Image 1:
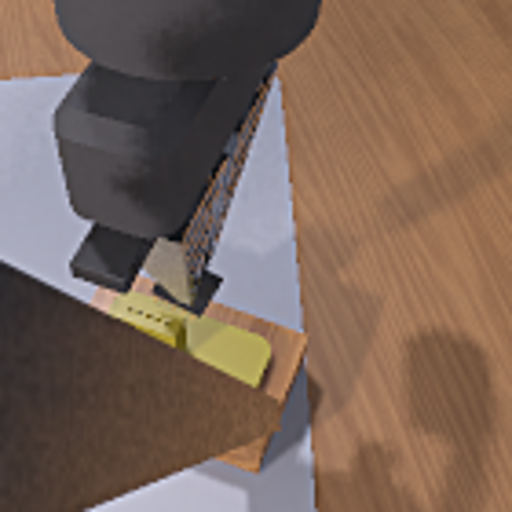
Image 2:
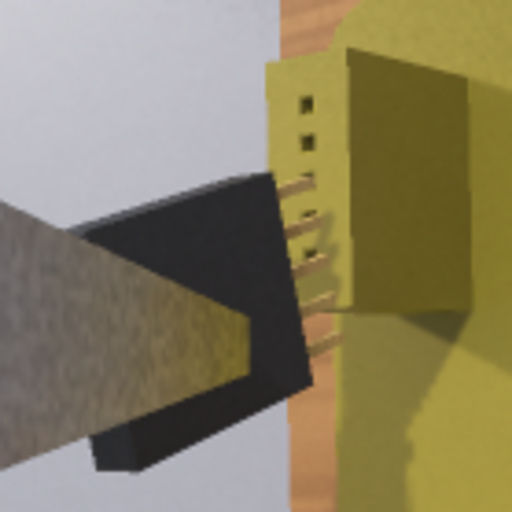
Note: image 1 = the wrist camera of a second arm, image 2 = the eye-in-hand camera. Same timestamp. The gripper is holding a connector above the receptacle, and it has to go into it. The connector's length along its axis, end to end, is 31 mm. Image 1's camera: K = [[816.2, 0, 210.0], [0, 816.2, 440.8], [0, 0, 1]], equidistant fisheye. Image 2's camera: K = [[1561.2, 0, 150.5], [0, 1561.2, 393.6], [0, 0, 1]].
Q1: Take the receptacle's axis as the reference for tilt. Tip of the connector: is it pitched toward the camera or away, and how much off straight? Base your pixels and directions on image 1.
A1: Away, 8°
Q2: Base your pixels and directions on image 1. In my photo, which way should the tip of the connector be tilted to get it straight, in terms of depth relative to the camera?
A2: Toward the camera
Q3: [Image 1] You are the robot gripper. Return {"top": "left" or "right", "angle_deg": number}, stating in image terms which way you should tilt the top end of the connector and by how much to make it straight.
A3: {"top": "left", "angle_deg": 14}
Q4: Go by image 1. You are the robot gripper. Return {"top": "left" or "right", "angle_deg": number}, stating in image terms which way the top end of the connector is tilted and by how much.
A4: {"top": "right", "angle_deg": 14}
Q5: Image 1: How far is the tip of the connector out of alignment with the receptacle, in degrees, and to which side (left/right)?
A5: 14 degrees, left
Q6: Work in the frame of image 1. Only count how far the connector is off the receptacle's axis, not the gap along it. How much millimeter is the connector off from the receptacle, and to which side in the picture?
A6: 8.6 mm to the right
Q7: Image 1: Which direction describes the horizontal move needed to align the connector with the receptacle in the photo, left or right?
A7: Left
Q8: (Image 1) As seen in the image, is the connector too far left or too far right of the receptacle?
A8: Too far right
